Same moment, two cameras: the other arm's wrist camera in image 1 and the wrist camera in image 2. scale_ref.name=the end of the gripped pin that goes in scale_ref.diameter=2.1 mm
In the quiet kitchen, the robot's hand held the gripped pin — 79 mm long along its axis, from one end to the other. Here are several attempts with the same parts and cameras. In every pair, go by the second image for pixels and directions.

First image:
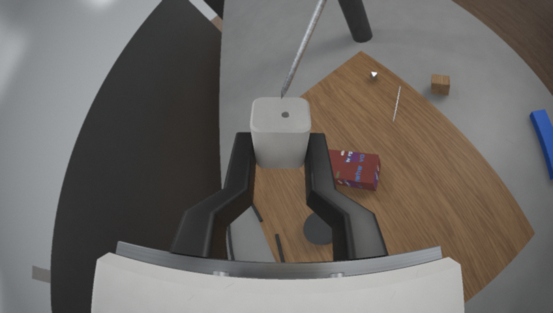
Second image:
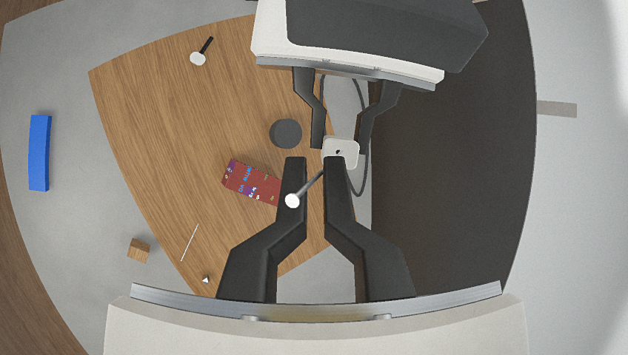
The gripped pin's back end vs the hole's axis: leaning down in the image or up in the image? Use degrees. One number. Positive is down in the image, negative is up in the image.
4
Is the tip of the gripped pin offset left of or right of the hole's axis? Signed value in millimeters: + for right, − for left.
2
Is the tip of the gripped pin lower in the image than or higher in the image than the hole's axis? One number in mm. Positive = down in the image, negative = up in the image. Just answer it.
-3
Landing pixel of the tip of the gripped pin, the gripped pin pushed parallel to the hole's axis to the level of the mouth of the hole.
[341, 148]

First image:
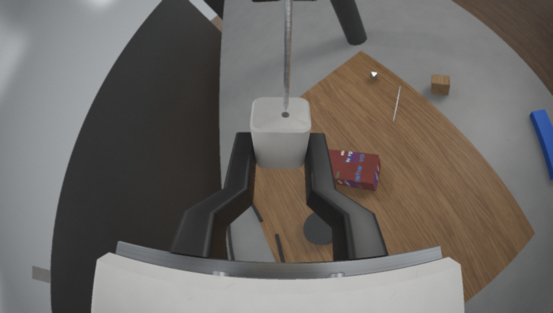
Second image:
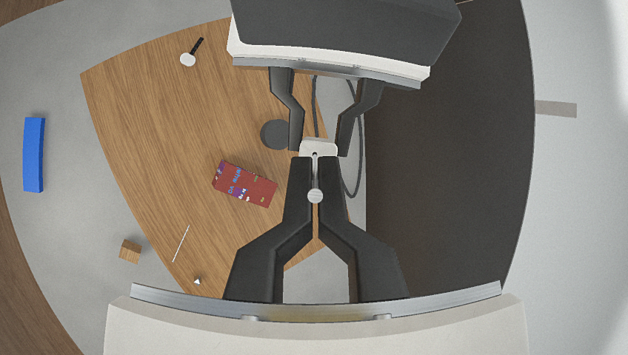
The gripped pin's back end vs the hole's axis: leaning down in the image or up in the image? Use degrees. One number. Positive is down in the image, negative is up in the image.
0
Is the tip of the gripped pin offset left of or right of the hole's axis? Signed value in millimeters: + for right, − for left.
0
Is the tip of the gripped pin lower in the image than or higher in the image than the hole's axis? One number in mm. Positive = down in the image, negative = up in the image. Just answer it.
0
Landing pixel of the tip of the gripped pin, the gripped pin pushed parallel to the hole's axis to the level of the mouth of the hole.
[314, 154]
